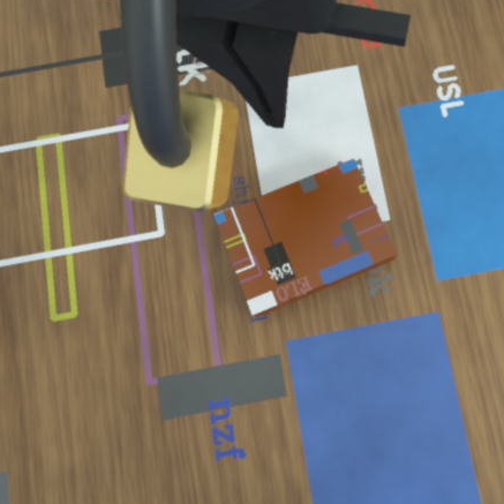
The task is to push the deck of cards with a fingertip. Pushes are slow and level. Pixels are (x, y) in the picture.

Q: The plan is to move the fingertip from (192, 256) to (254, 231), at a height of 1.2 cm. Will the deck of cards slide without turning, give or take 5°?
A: No
